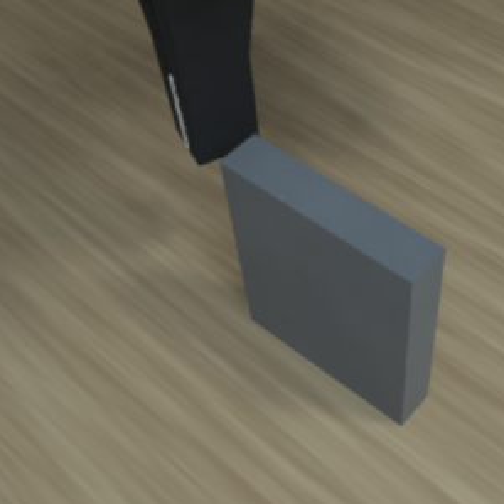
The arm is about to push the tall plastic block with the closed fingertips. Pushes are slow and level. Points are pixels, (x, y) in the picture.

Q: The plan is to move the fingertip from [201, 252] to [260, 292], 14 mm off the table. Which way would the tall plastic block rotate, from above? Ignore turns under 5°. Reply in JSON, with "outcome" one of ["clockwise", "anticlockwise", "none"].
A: {"outcome": "none"}
